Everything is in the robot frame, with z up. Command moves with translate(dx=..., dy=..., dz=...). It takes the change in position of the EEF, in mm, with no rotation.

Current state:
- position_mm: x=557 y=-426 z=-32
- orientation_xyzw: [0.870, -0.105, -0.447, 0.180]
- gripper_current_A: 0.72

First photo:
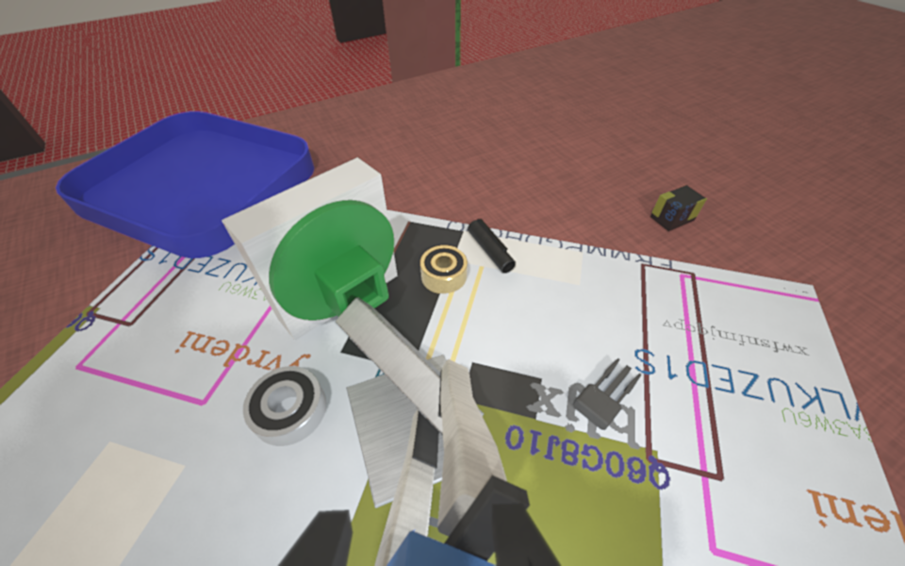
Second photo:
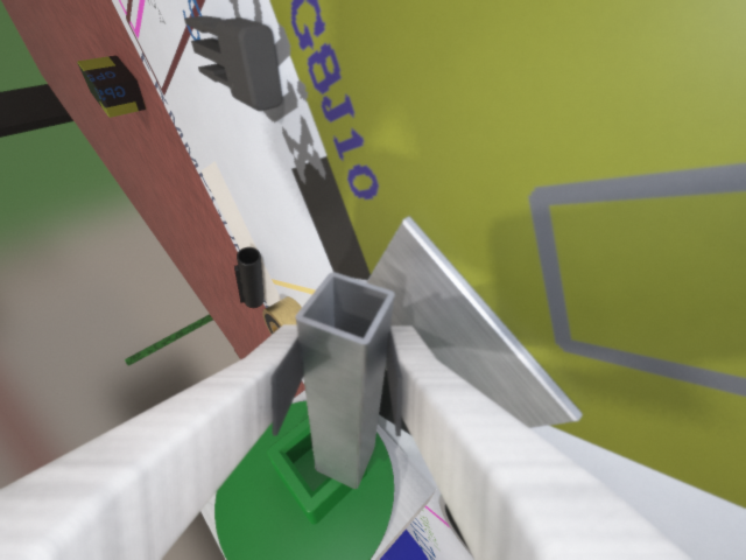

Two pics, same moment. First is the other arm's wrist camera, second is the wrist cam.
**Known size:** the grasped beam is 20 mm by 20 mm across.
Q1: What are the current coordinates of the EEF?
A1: x=557 y=-426 z=-32

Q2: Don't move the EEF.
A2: translate(dx=0, dy=0, dz=0)
